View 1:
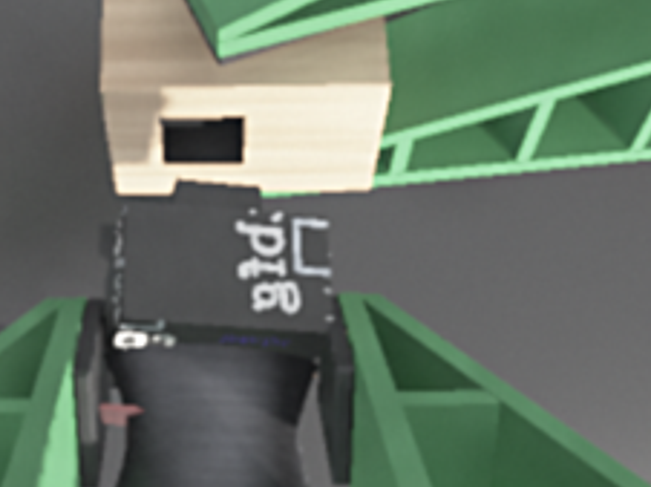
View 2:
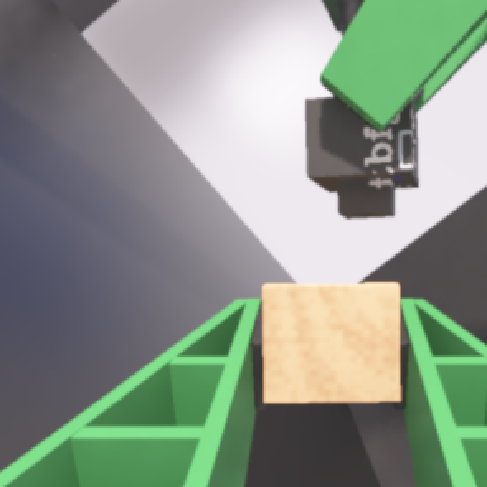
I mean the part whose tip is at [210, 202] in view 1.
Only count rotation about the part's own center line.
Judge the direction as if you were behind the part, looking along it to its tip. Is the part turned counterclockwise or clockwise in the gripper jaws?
Clockwise
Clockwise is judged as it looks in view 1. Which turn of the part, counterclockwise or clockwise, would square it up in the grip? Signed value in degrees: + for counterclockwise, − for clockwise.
12
